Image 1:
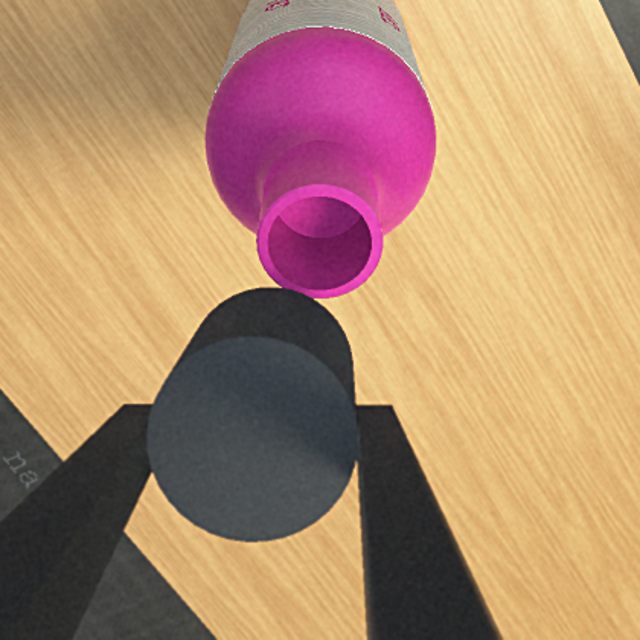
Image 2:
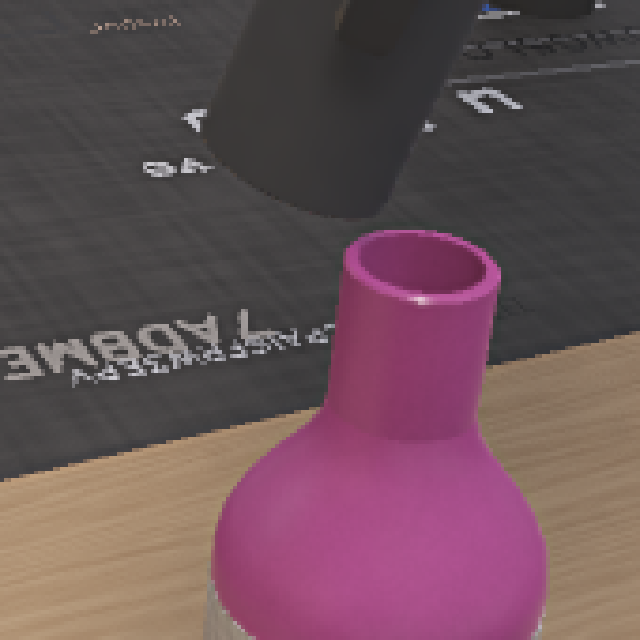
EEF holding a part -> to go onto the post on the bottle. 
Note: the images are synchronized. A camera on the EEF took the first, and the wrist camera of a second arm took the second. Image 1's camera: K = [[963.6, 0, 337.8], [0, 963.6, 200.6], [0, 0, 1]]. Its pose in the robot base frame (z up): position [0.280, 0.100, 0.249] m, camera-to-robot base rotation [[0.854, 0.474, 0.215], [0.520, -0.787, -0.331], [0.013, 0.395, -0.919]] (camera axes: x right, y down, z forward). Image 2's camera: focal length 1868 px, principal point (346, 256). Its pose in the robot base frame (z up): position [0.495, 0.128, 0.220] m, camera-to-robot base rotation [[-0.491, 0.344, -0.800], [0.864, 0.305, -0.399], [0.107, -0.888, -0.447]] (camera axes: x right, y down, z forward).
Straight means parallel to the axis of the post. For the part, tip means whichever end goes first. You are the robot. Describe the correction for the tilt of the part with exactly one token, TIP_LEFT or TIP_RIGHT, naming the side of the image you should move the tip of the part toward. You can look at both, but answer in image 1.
TIP_LEFT
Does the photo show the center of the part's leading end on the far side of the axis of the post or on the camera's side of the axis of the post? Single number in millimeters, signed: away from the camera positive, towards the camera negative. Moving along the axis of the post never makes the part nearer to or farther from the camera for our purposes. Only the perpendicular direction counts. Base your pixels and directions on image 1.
16.8
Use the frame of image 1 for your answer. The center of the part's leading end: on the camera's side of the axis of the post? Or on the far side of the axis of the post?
Far side
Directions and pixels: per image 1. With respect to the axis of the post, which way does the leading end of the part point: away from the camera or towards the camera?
Away
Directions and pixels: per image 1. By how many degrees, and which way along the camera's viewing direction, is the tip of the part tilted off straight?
18° away from the camera
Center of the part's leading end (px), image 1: (270, 368)
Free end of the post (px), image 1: (319, 244)
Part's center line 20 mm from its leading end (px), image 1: (260, 410)
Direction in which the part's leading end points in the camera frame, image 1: [0.00, -0.09, 1.00]
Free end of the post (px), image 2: (422, 262)
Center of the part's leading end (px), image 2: (292, 165)
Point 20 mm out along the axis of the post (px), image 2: (444, 108)
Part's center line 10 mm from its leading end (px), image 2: (326, 94)
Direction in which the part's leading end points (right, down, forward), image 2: [-0.41, 0.82, 0.39]
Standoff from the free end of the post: 8.1 mm
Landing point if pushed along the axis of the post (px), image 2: (286, 224)
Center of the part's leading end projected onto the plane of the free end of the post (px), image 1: (273, 339)
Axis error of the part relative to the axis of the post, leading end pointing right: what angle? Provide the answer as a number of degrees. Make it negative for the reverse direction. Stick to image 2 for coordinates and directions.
-18
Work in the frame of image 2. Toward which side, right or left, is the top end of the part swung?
right
